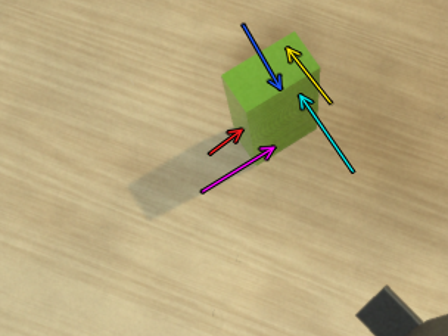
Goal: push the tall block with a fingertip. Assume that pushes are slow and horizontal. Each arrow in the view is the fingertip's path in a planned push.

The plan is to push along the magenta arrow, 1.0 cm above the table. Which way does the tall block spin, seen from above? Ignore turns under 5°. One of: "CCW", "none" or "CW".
CCW
